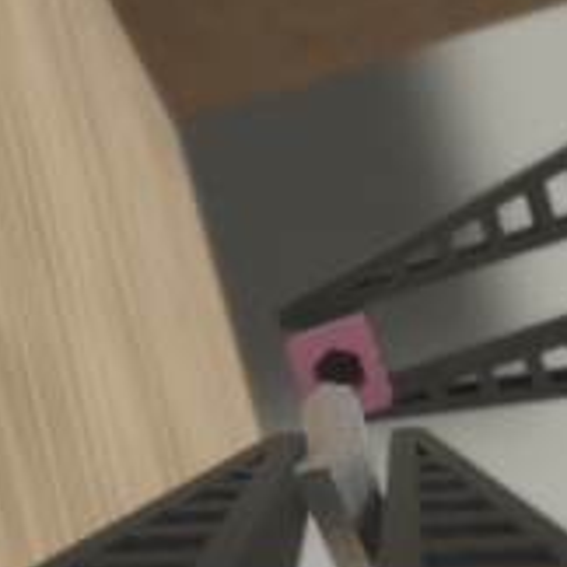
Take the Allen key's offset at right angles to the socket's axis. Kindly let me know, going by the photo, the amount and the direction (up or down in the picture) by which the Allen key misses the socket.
Down, 2.0 mm

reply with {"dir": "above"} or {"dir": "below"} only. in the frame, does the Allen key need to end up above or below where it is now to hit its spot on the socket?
{"dir": "above"}

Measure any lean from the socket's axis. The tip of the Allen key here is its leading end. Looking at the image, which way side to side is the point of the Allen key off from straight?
Left

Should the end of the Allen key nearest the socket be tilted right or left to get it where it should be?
right

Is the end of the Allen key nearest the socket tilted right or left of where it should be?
left
